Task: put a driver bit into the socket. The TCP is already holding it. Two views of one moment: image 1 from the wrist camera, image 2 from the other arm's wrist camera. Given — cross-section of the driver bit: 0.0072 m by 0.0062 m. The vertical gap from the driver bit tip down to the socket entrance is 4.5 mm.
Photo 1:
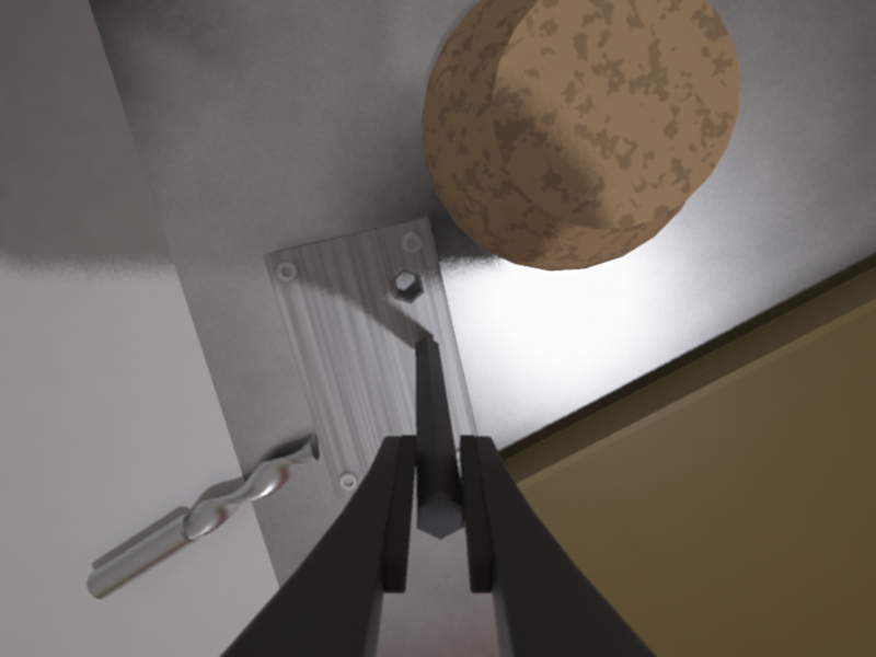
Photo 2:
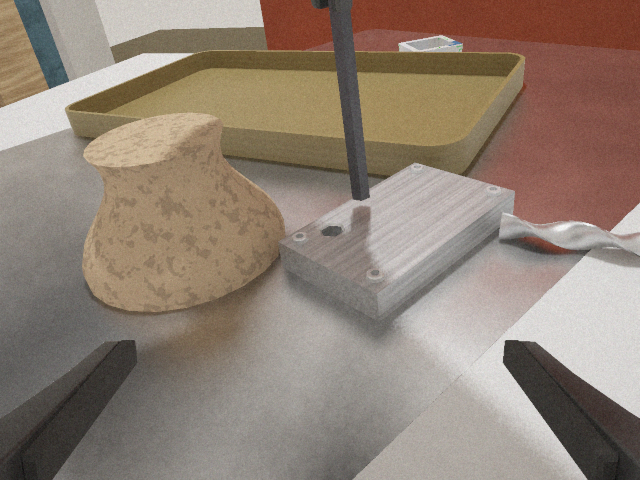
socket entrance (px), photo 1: (407, 286)
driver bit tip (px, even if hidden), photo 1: (426, 349)
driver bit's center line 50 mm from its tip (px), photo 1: (433, 425)
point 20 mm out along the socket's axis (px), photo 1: (402, 301)
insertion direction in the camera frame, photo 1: [0.00, -0.24, 0.97]
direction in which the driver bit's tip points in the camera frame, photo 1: [-0.04, -0.24, 0.97]
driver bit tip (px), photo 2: (361, 197)
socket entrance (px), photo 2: (332, 229)
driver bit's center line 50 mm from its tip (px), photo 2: (344, 53)
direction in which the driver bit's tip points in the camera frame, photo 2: [0.14, 0.85, 0.50]
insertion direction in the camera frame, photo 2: [0.12, 0.84, 0.54]
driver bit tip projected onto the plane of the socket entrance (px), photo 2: (362, 208)
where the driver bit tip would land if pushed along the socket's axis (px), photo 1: (427, 344)
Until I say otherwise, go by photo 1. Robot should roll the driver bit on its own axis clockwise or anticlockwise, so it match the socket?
anticlockwise
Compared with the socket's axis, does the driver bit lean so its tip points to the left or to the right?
left
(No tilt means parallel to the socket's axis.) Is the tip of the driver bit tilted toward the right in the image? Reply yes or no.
no
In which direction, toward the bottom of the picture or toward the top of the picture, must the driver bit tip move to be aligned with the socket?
up
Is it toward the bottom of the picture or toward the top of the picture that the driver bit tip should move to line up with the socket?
up
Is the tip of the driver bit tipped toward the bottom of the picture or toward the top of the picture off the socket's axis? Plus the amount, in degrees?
0°
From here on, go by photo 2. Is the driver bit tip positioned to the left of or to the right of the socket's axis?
right
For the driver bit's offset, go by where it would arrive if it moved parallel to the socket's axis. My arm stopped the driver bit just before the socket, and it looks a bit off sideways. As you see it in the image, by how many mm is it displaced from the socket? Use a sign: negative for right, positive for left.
-11 mm
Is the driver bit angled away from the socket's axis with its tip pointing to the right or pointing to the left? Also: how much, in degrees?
right, 1°
